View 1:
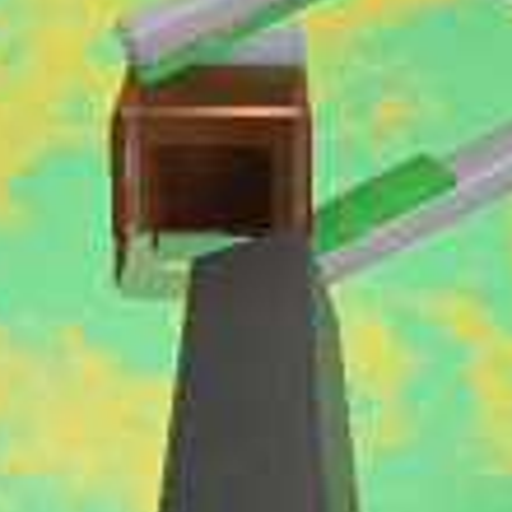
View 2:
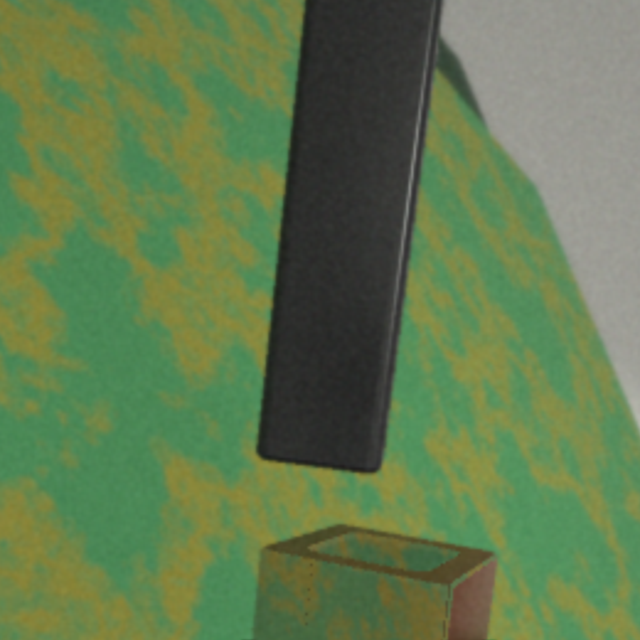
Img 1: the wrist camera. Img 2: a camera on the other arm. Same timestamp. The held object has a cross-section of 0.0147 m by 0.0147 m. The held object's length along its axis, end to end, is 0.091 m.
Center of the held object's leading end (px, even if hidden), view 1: (264, 295)
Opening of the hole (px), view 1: (211, 208)
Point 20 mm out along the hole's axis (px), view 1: (205, 267)
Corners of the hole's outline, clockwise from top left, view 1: (148, 149), (272, 149), (271, 265), (151, 264)
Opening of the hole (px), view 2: (385, 550)
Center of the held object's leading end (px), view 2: (322, 461)
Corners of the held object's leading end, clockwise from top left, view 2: (259, 459), (277, 449), (378, 462), (373, 475)
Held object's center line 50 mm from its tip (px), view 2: (374, 28)
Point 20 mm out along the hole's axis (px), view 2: (403, 394)
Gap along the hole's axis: 10.9 mm
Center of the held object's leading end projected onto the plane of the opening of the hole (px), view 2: (313, 548)
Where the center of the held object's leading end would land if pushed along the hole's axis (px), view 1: (264, 262)
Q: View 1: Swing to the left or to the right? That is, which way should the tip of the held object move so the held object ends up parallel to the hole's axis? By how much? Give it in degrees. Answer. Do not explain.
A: Left, 0.1 degrees
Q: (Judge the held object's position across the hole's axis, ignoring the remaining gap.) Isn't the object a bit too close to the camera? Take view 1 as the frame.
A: No
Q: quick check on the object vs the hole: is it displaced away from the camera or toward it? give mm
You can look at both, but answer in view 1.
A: away from the camera, 6.8 mm
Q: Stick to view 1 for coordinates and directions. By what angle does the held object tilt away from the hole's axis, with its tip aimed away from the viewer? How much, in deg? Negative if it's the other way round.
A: +1.2
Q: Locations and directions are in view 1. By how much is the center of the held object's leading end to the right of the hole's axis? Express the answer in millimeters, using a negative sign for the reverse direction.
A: +6.9
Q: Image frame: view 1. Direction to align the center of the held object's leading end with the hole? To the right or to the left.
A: Left
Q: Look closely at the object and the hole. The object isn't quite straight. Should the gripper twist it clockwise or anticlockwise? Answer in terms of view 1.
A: clockwise
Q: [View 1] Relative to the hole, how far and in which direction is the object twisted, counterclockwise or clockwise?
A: It's twisted 19.4° counterclockwise.
